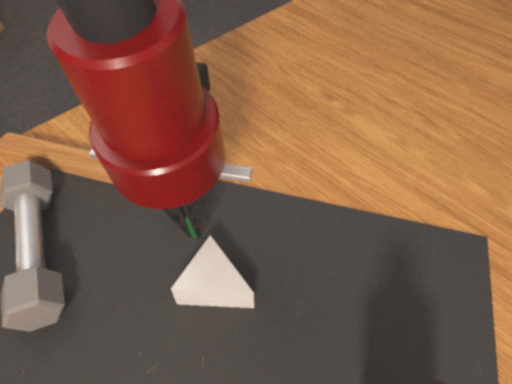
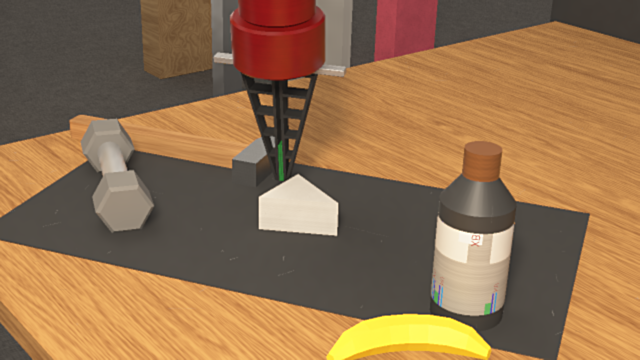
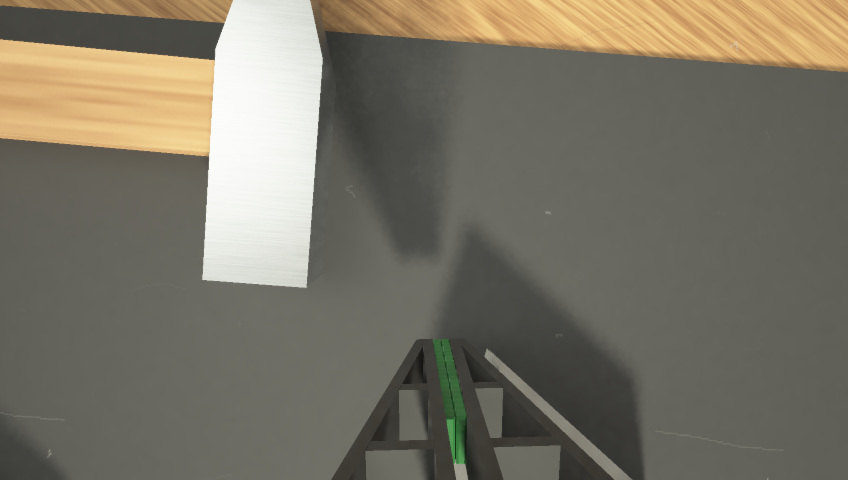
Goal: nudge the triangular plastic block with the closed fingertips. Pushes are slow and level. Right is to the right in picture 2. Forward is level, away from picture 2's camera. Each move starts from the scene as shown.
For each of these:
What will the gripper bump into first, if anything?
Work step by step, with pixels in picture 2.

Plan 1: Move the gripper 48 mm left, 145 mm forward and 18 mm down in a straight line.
Path of the gripper's tip: (283, 178) to (244, 138)
Height above the table: 24 mm to 6 mm
After 45 mm, a finger hits the hammer at (264, 155).
Answer: The hammer

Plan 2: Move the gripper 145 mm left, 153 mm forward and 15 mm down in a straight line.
Path of the gripper's tip: (283, 178) to (160, 131)
Height above the table: 24 mm to 9 mm
After 33 mm, a finger hits the hammer at (256, 162).
Answer: The hammer

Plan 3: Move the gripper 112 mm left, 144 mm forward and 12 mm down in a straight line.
Path of the gripper's tip: (283, 178) to (187, 132)
Height above the table: 24 mm to 13 mm
After 34 mm, a finger hits the hammer at (257, 161).
Answer: The hammer
